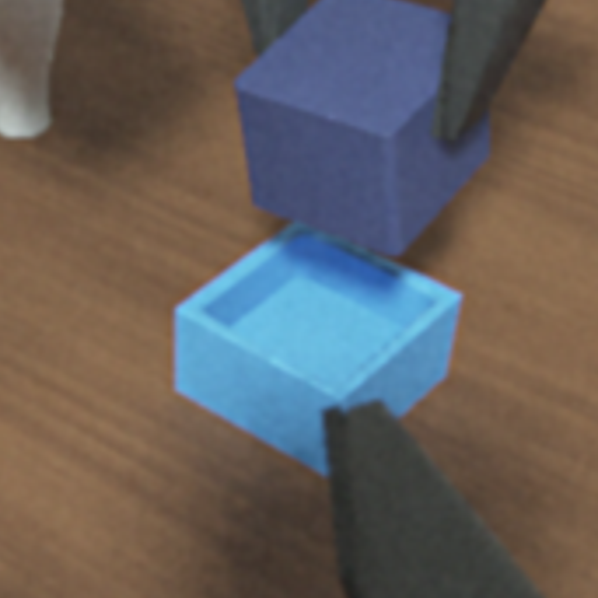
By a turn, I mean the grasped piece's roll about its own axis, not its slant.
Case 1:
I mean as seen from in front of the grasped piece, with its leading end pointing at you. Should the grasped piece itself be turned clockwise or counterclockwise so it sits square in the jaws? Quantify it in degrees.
3° counterclockwise
